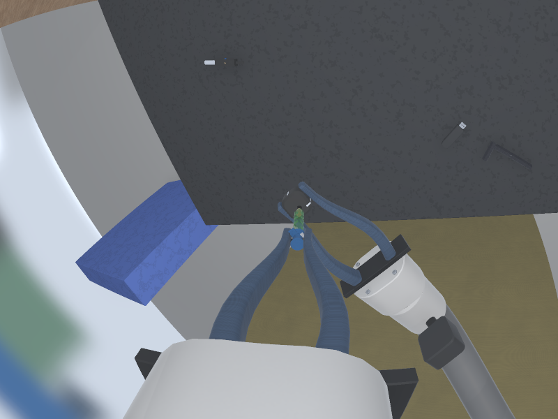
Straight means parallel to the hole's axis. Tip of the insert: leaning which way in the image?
Left
